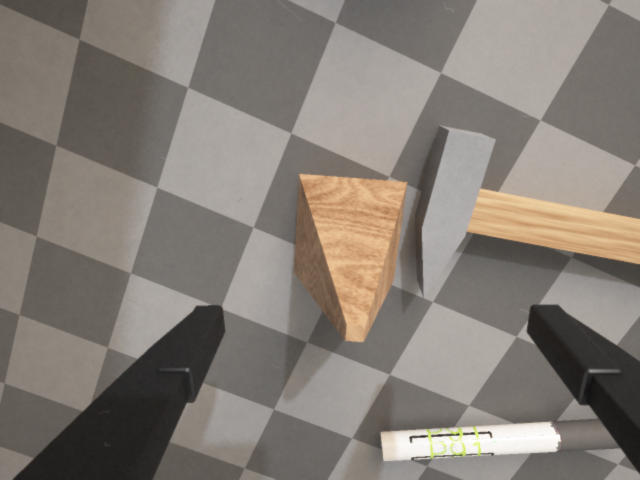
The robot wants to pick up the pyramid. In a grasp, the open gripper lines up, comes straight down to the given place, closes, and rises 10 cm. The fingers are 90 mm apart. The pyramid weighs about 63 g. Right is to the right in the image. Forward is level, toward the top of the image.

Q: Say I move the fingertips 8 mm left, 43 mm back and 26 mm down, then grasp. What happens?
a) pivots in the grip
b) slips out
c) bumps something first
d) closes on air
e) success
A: d

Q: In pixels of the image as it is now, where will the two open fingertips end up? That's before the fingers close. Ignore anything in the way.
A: [228, 381] and [461, 382]

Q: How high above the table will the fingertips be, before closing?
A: 74 mm

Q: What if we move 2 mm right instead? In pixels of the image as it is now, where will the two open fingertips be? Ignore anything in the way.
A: [229, 319] and [533, 318]

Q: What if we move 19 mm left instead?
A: [162, 318] and [462, 317]
